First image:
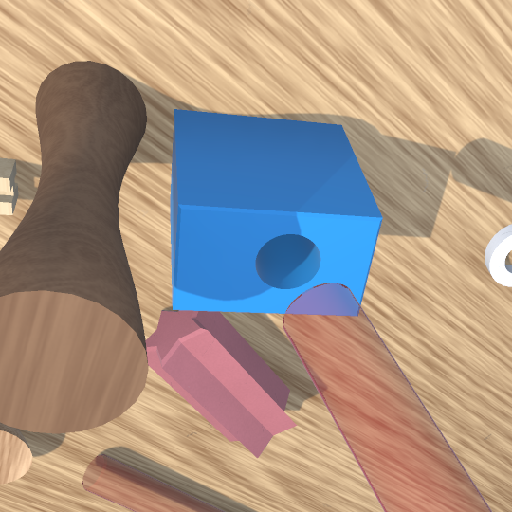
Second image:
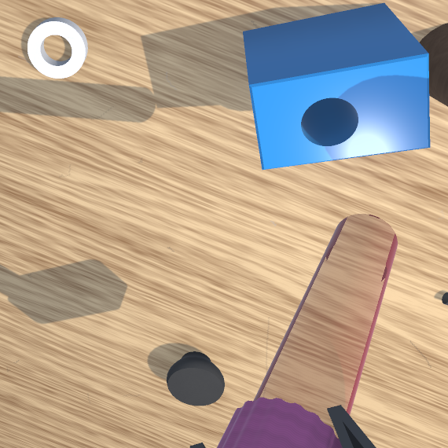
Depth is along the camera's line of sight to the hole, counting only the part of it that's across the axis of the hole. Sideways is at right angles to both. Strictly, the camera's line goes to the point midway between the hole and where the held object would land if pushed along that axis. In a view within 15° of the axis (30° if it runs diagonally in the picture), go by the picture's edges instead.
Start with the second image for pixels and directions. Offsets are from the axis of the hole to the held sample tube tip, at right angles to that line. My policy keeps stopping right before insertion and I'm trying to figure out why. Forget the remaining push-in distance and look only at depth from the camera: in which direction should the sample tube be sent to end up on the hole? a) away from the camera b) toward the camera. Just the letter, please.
b
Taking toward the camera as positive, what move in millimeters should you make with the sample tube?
17.4 mm
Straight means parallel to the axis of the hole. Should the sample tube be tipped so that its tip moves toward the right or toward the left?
Its tip should move toward the left.
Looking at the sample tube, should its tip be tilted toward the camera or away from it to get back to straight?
toward
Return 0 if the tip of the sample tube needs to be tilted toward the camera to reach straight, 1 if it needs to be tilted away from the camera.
0
